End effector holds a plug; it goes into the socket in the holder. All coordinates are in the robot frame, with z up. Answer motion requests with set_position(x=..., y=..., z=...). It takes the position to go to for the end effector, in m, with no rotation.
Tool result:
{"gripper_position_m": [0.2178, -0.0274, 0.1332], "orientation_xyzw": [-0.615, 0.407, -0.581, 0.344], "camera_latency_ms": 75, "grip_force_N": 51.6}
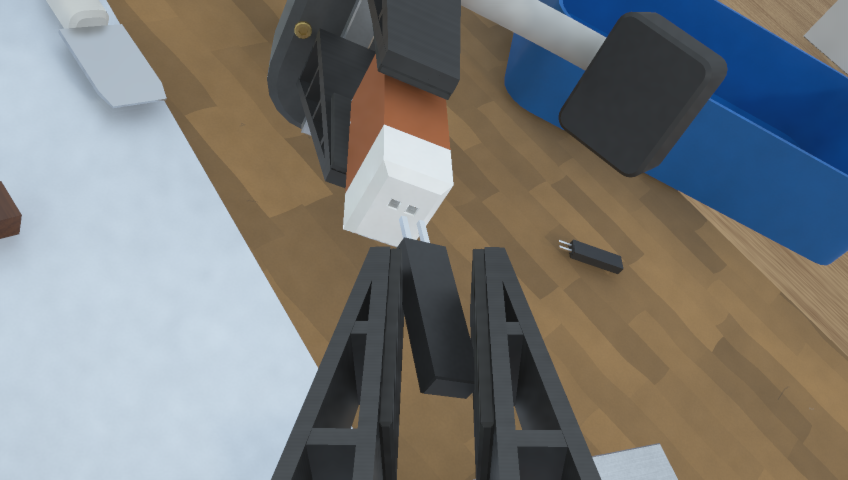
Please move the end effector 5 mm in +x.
set_position(x=0.2228, y=-0.0274, z=0.1332)
